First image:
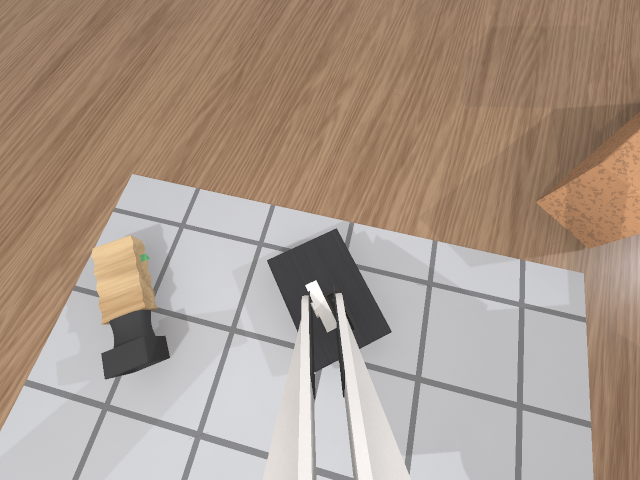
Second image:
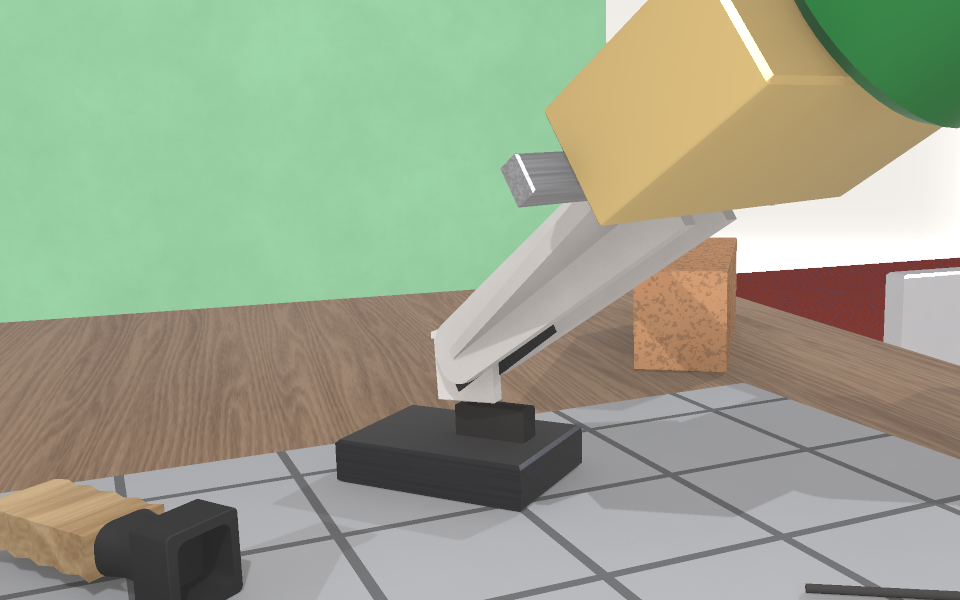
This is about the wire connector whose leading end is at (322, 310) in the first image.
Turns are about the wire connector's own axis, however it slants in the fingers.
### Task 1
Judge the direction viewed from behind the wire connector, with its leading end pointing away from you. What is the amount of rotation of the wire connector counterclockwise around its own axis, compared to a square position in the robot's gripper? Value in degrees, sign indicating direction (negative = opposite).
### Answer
22
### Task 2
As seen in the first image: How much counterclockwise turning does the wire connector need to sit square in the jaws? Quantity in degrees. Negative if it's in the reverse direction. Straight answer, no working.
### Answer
-22
